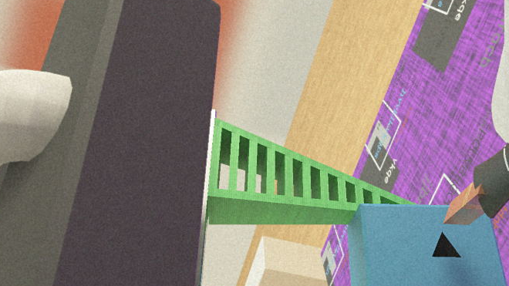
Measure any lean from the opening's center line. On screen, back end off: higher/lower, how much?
Higher, 4°
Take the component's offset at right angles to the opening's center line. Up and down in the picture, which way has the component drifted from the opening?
Up
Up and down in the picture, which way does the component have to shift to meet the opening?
Down
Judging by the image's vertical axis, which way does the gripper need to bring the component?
Down
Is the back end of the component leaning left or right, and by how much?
Right, 6°
